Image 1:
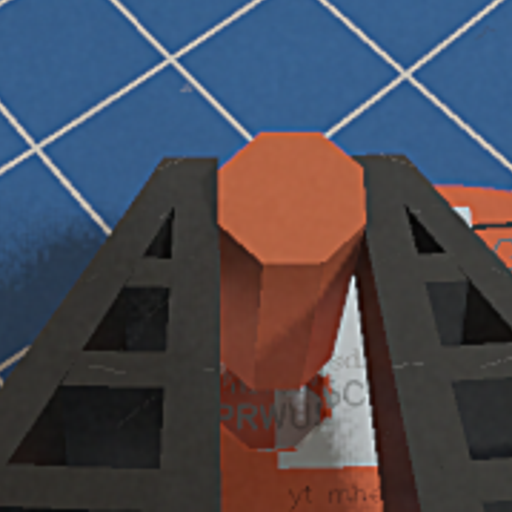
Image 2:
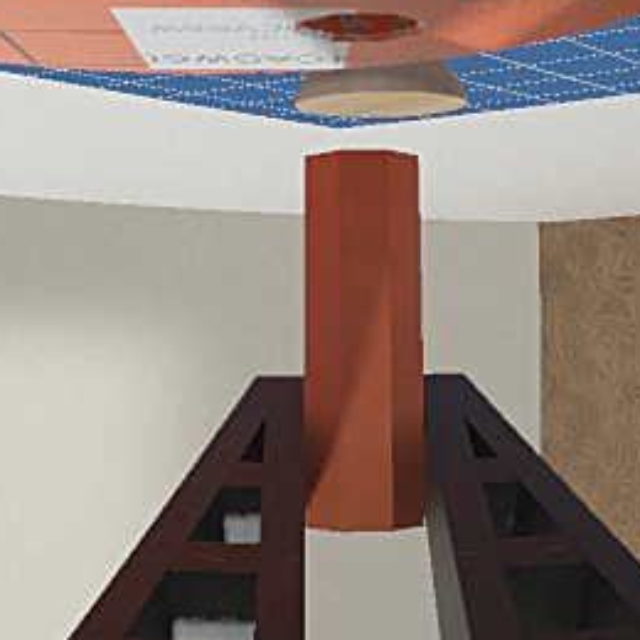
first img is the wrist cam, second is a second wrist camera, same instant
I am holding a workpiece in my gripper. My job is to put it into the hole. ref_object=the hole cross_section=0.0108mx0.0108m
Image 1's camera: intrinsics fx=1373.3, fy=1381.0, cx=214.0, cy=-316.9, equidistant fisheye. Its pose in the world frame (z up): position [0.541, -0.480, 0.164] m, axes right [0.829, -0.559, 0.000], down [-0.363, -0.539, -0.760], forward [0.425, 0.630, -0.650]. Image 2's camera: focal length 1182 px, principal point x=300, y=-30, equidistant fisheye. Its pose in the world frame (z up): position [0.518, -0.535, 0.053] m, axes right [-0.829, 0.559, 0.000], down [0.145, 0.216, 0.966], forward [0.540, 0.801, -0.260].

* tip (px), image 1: x=275, y=337
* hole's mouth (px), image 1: x=271, y=396
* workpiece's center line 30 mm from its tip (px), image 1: x=289, y=214
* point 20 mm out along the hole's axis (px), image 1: x=278, y=320
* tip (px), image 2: x=360, y=159
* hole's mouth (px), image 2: x=359, y=28
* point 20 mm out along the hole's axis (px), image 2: x=361, y=245
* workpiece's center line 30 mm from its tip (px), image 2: x=363, y=486
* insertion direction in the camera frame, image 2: [0.00, -0.97, 0.26]
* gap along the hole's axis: 12.1 mm
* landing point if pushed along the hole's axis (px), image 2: x=358, y=31
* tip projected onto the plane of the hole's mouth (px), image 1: x=270, y=381
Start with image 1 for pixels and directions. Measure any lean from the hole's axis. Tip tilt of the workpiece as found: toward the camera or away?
As found, the tip is tilted 4° away from the camera.
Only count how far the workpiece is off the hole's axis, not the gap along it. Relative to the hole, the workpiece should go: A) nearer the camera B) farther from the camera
A
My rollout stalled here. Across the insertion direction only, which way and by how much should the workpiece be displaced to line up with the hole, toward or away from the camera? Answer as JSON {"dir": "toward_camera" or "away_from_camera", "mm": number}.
{"dir": "toward_camera", "mm": 1.6}
